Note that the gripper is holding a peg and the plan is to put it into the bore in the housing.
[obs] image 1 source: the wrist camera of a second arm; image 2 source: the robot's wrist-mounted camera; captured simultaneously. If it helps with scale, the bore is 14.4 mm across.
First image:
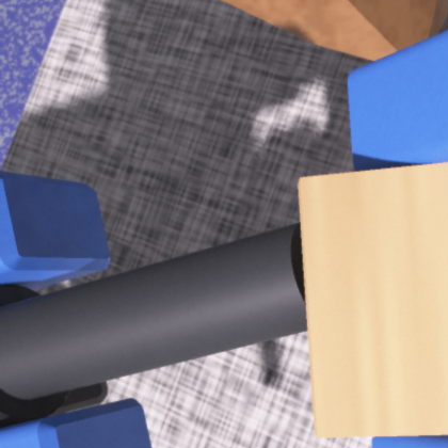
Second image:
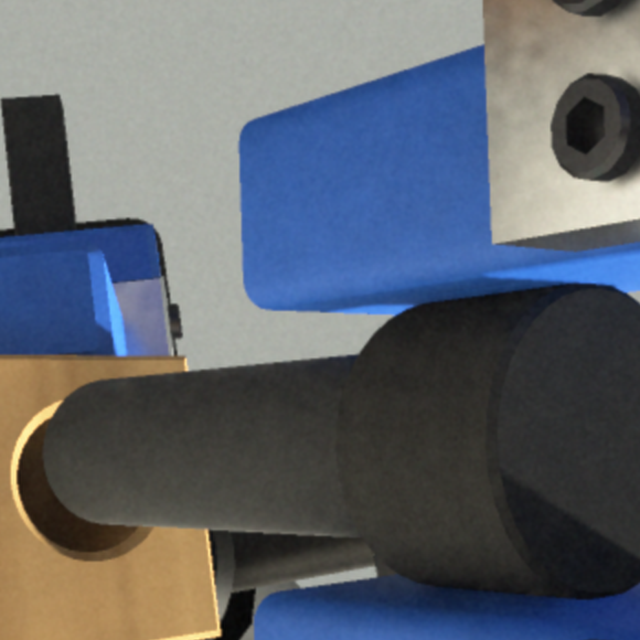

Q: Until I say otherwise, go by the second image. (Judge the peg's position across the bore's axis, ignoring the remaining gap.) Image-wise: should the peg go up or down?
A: Down

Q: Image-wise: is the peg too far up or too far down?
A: Too far up

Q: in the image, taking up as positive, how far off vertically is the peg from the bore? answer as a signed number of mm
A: +1.8 mm

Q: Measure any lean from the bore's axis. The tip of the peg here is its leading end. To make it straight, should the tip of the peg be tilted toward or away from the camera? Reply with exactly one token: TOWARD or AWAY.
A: TOWARD

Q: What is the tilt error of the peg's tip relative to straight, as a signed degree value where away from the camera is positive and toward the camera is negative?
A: +3°

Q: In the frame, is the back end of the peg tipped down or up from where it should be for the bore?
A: down

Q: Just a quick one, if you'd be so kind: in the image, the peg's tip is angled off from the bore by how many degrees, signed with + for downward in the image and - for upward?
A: -9°

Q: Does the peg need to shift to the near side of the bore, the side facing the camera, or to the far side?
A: near

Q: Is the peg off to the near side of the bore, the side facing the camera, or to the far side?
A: far

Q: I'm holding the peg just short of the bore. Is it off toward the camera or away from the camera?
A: It's off away from the camera.
